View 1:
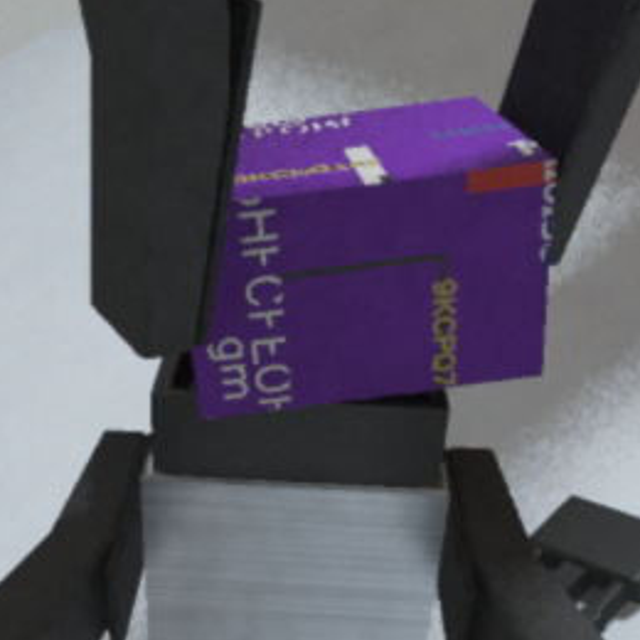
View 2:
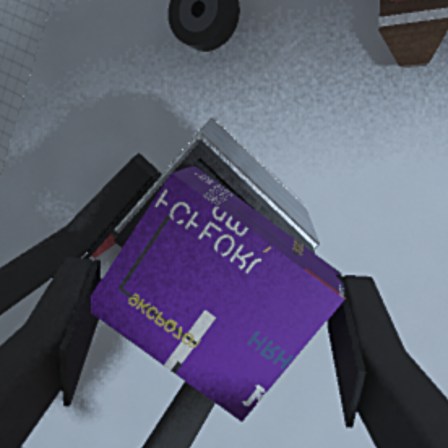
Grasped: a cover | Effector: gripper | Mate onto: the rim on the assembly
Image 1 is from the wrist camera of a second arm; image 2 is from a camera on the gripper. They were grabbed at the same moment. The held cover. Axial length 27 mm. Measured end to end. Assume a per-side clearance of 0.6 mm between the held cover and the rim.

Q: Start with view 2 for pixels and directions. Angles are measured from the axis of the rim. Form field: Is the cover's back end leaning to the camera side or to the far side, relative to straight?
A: The back end leans 3° to the camera side.
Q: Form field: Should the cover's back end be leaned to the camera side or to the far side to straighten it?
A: The back end should be leaned 3° to the far side.
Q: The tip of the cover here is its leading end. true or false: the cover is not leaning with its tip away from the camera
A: false
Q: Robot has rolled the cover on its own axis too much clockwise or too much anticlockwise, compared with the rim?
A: anticlockwise
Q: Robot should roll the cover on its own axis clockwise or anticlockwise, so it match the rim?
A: clockwise
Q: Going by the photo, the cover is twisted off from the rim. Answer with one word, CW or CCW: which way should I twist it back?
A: CW
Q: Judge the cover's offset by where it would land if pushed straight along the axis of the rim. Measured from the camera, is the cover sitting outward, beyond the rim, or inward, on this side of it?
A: Outward
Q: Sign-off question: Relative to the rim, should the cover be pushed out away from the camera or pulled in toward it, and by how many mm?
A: In toward the camera, 6.2 mm
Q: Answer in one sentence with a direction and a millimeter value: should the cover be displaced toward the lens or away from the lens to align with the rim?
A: It should be displaced 6.2 mm toward the lens.
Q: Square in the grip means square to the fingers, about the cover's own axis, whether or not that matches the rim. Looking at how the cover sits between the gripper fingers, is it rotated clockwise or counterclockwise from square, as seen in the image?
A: Clockwise
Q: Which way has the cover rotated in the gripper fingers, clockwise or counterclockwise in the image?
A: Clockwise
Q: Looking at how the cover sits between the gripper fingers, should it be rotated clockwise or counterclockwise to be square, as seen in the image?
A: Counterclockwise
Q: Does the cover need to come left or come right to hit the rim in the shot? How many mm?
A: Left, 4.1 mm
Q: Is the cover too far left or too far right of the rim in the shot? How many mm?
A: Right, 4.1 mm
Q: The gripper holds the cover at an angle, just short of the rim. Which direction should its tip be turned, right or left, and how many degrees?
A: Left, 6 degrees
